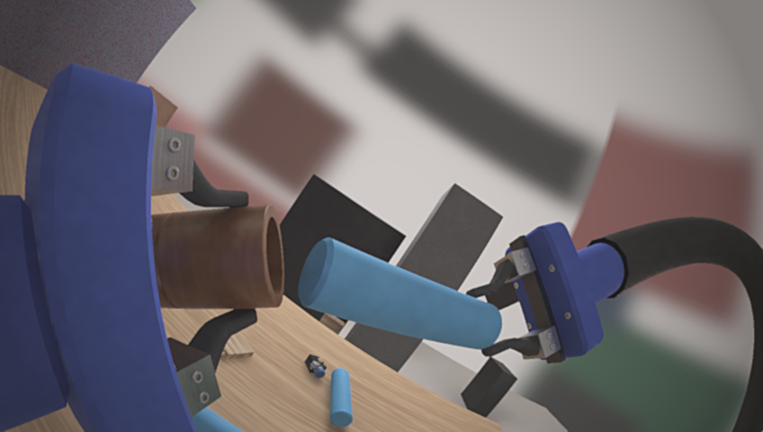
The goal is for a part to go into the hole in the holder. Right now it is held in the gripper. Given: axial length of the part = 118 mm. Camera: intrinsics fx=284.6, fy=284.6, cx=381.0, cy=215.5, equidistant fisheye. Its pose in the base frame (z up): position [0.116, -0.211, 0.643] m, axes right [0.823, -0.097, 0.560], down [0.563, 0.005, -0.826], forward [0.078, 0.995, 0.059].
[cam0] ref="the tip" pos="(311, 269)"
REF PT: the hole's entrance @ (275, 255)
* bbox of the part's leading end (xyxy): [298, 240, 326, 300]
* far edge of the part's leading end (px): (304, 265)
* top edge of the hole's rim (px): (273, 217)
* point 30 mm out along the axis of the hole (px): (345, 250)
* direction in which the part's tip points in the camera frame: [-0.80, -0.41, -0.44]
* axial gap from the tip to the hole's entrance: 15.0 mm
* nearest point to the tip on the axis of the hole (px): (310, 253)
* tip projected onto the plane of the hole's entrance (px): (276, 272)
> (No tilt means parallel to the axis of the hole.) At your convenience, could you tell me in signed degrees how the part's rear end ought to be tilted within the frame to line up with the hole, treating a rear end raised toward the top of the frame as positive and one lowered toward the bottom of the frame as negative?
+25°
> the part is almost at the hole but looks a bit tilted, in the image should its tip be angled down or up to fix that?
its tip should be angled down.
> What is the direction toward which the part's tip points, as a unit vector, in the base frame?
[-0.92, -0.36, -0.13]
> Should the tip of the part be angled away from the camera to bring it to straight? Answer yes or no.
yes
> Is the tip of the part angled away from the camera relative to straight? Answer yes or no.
no
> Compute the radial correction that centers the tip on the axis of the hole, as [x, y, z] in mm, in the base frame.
[-4.2, 1.0, 5.2]
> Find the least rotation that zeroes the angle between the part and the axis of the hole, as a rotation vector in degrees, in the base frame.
[13, -28, -12]
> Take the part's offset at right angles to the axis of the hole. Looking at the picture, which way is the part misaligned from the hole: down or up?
Down
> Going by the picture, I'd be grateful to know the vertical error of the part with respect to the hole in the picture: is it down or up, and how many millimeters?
Down, 6.8 mm
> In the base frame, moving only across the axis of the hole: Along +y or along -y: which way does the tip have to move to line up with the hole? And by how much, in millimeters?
+y, 1.0 mm
